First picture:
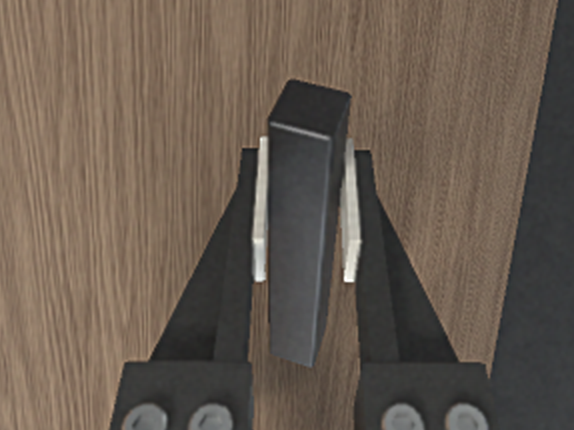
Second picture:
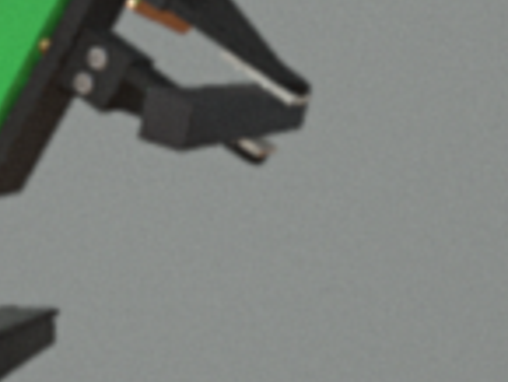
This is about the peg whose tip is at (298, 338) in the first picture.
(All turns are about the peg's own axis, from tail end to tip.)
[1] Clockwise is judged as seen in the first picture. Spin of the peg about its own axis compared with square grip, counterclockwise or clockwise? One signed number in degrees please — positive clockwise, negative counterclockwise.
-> 18

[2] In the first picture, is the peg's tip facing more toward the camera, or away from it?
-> Away

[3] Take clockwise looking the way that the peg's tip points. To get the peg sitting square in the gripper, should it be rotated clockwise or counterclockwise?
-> Counterclockwise

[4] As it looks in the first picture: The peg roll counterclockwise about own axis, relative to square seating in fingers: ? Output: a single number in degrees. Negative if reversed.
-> -18

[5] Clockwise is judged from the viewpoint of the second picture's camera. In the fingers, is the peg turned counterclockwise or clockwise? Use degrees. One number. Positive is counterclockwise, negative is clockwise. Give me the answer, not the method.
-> 18
